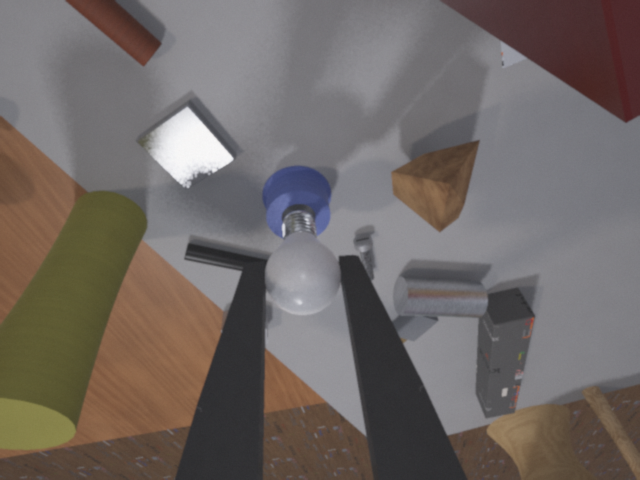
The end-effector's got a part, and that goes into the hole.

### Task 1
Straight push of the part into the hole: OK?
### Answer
Yes. It's lined up and straight, so guide it straight in.
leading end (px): [299, 222]
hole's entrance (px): [298, 217]
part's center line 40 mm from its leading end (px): [304, 296]
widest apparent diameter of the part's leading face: 32 px
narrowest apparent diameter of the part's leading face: 25 px
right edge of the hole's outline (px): [315, 216]
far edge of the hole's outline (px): [299, 230]
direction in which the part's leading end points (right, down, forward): [-0.09, -0.67, 0.74]
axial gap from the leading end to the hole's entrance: 3 mm
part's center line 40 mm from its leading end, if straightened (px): [304, 296]
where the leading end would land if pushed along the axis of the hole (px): [298, 217]
